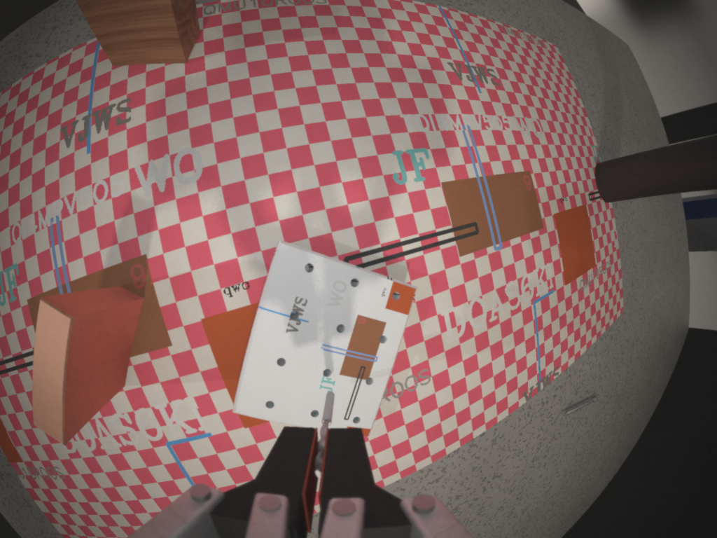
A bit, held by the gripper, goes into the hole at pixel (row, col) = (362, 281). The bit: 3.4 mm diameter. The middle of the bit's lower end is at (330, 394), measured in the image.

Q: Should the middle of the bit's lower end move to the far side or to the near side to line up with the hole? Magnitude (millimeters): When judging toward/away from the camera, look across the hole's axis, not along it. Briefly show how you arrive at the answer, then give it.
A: Leading end at (330, 394), hole at (281, 362)
Gap along the axis ≈ 11.0 mm
Pushed straight in, it lands at (325, 385)
Its miss has a component of 37.5 px to the far side
Scale that way ≈ 2.09 px/mm
Offset = 37.5 / 2.09 = 17.9 mm
Answer: Near side, 17.9 mm
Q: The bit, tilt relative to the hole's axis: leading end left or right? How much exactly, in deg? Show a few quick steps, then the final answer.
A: Leading end at (330, 394)
50 mm back along its center line: (320, 467)
If it were straight, that would be at (373, 462)
The difference has a component of 49.8 px left
At about 3.64 px/mm, that's 49.8 / 3.64 = 13.7 mm
Its tail end leans asin(13.7 / 50) = 16° that way, so its leading end points right
Answer: Right, 16 deg
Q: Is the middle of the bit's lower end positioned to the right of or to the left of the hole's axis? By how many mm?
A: Right, 14.1 mm
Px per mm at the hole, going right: 2.3
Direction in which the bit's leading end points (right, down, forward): [-0.04, -0.01, 1.00]
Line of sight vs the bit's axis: 25 deg
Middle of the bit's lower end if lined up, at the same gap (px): (283, 370)
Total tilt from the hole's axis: 17 deg
